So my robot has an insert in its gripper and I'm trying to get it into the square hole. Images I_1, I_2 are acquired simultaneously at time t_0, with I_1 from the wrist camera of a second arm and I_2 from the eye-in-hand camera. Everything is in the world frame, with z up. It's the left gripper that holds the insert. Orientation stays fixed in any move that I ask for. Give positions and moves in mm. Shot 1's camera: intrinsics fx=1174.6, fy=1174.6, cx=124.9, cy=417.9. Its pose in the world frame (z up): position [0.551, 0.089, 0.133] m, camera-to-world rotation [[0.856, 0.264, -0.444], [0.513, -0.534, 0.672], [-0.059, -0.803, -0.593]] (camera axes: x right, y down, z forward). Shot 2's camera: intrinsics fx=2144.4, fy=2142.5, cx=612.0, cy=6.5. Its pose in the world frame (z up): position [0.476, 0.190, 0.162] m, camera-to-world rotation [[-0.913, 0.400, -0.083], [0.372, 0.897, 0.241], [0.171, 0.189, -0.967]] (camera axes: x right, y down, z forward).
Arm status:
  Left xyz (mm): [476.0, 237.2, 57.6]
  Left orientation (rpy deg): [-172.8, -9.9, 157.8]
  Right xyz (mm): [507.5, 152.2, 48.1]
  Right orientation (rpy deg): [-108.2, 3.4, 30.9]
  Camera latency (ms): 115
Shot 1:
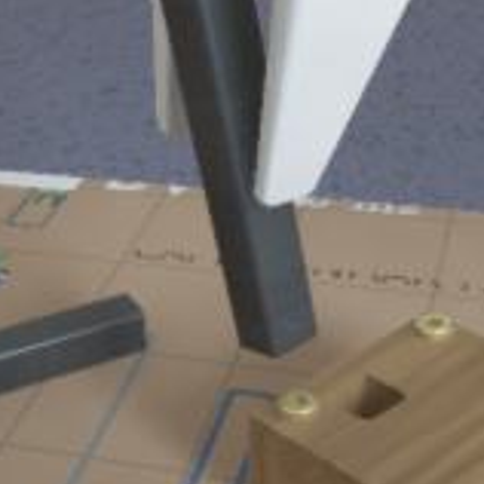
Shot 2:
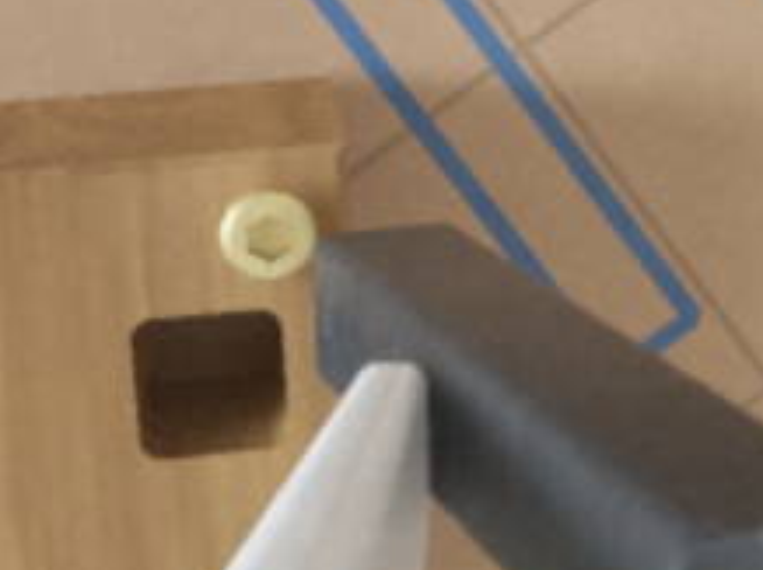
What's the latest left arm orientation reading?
[-172.8, -9.9, 157.8]

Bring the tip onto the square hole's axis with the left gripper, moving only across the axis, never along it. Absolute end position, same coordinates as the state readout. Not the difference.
[489.9, 240.3, 57.6]
